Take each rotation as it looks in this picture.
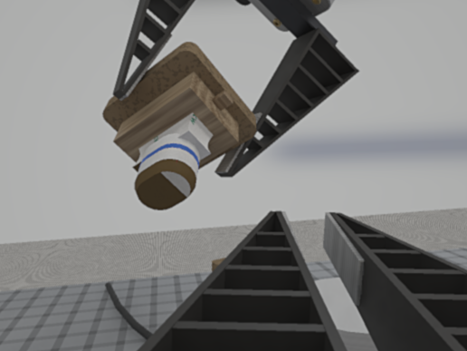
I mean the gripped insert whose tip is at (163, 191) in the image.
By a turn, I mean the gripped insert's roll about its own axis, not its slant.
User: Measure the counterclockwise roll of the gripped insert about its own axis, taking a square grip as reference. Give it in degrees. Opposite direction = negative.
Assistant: -10
